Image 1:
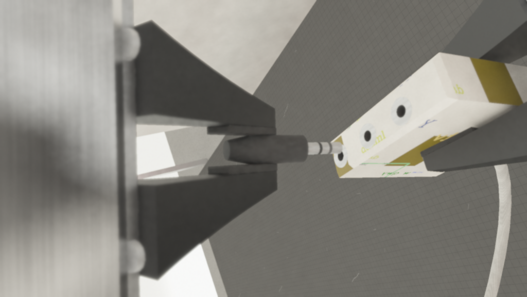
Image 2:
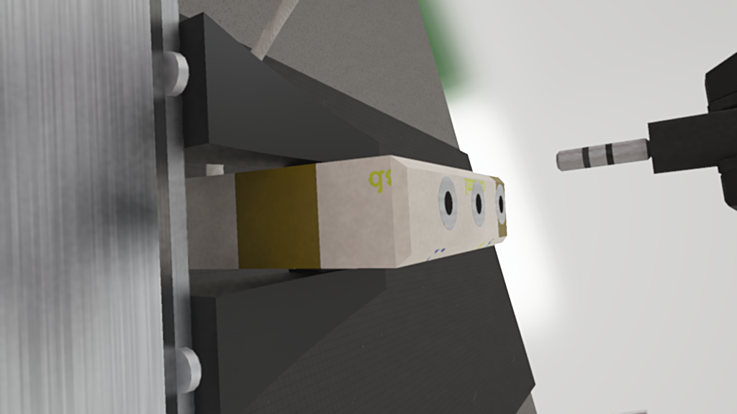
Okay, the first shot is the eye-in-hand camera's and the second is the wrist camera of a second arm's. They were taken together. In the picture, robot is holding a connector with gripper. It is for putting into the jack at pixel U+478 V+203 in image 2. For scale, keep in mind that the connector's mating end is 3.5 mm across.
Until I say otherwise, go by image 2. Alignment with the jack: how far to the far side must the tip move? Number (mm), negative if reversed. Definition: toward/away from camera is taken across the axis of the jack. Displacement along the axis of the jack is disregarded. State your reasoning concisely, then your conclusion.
Image 2: tip at (557, 161), jack at (478, 203)
Image 1: tip at (340, 147), jack at (367, 136)
Let g be the gap along the axis, d the offset away from image 2's camera, and s the offset downward in image 2
s ≈ -6.4 mm
In image 2 it looks 13.4 mm out along the axis: 0.96 g + 0.28 d + 0.01 s = 13.4
In image 1 it looks 3.9 mm across the axis (down is positive): 0.51 d - 0.86 s = 3.9
Solving: g = 14.9 mm, d = -3.1 mm
=> 3.1
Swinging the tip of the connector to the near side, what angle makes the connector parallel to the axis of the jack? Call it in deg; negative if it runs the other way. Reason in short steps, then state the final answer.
If it were straight, the connector would be seen about 82° from end-on
It's seen about 81° from end-on
Its tail end leans 82 - 81 = 1° to the near side, so its tip points to the far side
=> 1
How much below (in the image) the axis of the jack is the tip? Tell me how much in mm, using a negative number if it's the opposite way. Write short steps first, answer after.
Tip at (557, 161), jack at (478, 203)
Gap along the axis ≈ 14.9 mm
Pushed straight in, it lands at (471, 169)
Its miss has a component of 34.5 px toward the top of the picture
Scale that way ≈ 5.43 px/mm
Offset = 34.5 / 5.43 = 6.4 mm
=> -6.4
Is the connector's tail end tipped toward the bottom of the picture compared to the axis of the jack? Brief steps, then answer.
Tip at (557, 161)
20 mm back along its center line: (695, 142)
If it were straight, that would be at (695, 148)
The difference has a component of 6.6 px toward the top of the picture
At about 6.63 px/mm, that's 6.6 / 6.63 = 1.0 mm
Its tail end leans asin(1.0 / 20) = 3° that way, so its tip points toward the bottom of the picture
=> no
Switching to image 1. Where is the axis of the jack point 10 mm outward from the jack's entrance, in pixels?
(342, 135)
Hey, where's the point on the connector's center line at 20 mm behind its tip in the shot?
(282, 149)
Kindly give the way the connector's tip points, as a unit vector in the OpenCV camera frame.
[0.90, -0.02, 0.44]
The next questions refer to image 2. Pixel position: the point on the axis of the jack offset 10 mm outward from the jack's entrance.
(533, 200)
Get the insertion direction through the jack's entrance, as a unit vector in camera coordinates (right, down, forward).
[-0.88, 0.06, 0.47]
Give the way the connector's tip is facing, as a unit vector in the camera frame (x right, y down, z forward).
[-0.87, 0.11, 0.48]
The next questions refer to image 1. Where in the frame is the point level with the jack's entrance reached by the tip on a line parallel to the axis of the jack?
(378, 148)
